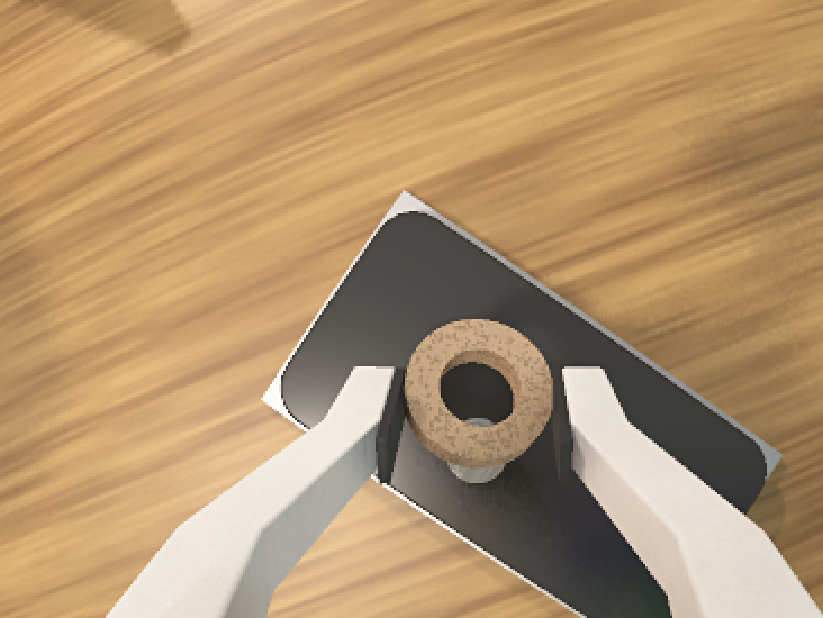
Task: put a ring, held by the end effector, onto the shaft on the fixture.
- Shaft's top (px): (476, 453)
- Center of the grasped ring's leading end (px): (475, 398)
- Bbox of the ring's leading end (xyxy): [403, 333, 545, 468]
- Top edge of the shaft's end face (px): (476, 422)
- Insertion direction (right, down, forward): [-0.02, -0.02, 1.00]
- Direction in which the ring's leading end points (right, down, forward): [-0.19, 0.36, 0.91]
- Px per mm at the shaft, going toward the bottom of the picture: 3.9

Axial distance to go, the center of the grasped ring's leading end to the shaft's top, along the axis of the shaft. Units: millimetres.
Hard to tell when looking along the axis: about 17 to 38 mm. A side view would help.
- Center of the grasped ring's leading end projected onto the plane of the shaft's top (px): (477, 393)

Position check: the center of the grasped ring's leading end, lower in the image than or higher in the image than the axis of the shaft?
Higher

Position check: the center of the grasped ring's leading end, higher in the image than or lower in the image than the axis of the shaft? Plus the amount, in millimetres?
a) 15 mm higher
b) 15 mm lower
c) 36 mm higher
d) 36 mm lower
a

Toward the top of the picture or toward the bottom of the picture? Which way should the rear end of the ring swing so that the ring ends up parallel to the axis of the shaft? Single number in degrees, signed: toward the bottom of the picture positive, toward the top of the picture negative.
+22

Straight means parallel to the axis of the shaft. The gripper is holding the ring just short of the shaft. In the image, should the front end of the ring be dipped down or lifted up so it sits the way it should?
up

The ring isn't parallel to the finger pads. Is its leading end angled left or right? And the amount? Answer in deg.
10° left
